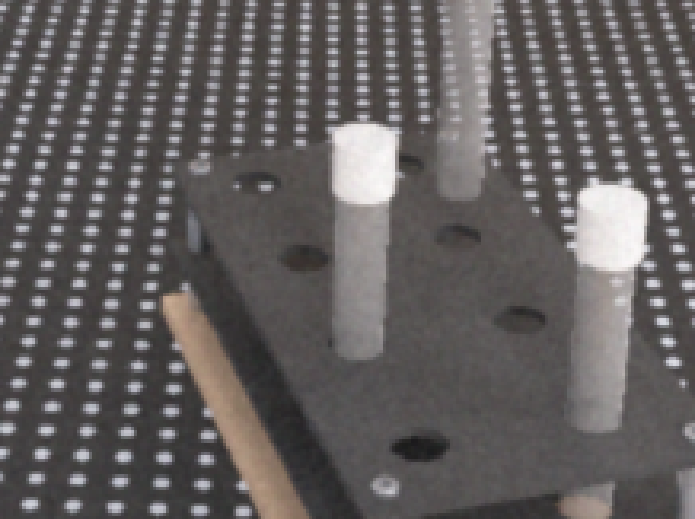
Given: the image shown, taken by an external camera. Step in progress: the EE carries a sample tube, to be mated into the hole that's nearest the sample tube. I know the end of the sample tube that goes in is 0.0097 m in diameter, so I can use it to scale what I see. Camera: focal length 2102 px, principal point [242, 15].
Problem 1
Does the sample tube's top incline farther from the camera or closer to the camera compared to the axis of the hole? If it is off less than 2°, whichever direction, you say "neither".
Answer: neither
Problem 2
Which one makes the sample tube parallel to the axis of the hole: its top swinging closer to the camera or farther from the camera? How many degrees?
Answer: 0°
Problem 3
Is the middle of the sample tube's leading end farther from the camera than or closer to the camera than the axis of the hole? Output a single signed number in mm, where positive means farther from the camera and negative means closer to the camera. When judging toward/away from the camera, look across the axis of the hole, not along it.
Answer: -0.2
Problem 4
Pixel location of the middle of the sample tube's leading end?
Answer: [457, 191]
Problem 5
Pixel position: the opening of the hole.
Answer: [456, 237]
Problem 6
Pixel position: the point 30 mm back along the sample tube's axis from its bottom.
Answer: [466, 59]
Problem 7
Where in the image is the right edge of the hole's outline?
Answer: [482, 238]
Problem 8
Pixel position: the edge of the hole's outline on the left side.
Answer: [430, 235]
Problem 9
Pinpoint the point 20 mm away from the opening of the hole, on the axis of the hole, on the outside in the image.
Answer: [461, 152]
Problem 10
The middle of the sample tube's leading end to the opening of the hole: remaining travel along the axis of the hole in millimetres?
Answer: 11.0 mm
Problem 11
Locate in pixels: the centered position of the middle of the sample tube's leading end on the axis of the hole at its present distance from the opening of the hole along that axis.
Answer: [459, 190]
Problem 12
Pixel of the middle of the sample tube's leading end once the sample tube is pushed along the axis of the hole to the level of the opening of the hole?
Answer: [455, 237]
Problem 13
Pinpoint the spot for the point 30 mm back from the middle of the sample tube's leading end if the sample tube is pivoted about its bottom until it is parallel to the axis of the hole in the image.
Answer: [465, 60]
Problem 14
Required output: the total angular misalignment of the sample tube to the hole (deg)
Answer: 0°
